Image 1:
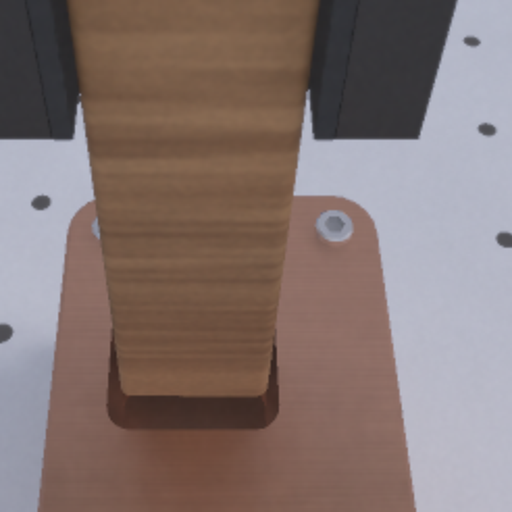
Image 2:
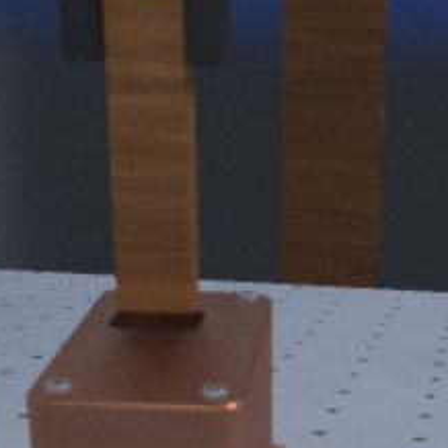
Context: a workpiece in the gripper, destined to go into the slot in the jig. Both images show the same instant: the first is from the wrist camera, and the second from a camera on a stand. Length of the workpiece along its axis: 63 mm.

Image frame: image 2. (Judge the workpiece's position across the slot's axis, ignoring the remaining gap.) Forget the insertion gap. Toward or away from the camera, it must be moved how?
Toward the camera
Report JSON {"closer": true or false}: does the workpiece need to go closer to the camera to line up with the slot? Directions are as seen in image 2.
{"closer": true}
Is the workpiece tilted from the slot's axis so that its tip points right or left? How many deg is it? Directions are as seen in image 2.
0°
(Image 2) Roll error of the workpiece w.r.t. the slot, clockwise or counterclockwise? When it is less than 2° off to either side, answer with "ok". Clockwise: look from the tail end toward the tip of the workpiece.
ok
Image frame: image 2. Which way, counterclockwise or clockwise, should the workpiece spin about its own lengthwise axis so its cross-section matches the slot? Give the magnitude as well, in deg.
0°
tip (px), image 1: (194, 346)
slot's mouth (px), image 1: (193, 366)
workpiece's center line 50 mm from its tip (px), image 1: (193, 37)
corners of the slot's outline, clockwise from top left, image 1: (113, 307), (274, 307), (280, 429), (104, 429)
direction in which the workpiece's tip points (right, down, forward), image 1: [0.00, 0.66, 0.75]
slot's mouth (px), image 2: (157, 319)
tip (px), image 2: (158, 304)
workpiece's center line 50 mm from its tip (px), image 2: (150, 54)
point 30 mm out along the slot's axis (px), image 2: (152, 175)
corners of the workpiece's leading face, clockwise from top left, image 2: (126, 295), (199, 298), (192, 313), (115, 310)
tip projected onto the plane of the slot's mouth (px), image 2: (159, 317)
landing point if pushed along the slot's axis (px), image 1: (194, 358)
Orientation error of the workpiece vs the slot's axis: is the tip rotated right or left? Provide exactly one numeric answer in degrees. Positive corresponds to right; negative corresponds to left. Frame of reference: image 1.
0
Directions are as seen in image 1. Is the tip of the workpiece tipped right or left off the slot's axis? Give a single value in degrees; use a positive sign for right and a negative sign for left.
0
